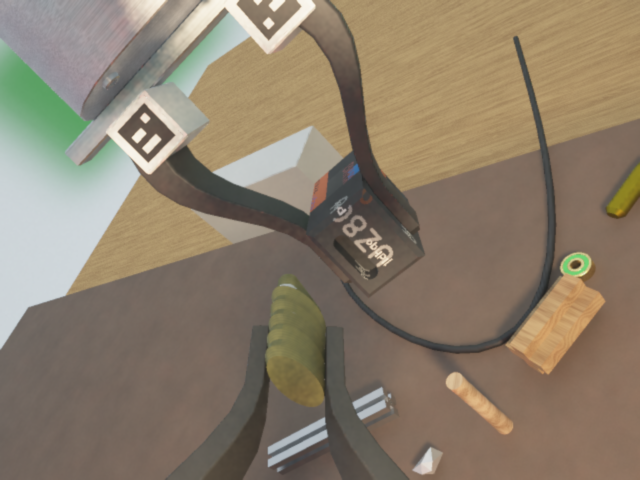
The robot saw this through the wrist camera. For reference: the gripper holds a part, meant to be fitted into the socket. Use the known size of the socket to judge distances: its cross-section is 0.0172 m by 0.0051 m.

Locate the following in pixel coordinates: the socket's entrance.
(355, 257)
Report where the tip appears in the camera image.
(300, 295)
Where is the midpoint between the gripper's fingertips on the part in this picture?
(298, 339)
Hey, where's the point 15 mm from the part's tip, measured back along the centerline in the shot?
(298, 339)
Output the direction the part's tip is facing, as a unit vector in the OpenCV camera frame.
[0.02, -0.60, 0.80]
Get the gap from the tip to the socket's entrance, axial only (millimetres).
23.4
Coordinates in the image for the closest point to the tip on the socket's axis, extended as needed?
(357, 296)
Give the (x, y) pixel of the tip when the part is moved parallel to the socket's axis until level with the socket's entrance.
(306, 256)
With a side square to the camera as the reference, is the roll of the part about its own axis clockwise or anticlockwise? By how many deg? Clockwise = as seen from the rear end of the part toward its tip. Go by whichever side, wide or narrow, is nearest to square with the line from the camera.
32° anticlockwise
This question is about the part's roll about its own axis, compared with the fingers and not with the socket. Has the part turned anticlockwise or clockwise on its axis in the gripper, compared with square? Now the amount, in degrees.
30° anticlockwise
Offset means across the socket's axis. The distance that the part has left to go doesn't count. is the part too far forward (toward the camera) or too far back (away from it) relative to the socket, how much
too far back, 0.7 mm
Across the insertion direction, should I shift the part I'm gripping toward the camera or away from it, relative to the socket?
I should shift it toward the camera.
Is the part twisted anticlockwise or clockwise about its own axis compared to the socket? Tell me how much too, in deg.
14° clockwise
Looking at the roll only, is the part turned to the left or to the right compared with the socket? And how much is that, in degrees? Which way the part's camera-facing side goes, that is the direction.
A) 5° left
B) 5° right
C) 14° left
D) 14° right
D
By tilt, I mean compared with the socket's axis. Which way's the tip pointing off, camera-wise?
Toward the camera.
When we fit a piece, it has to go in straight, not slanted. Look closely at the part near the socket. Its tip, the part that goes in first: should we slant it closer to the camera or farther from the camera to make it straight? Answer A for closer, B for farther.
B
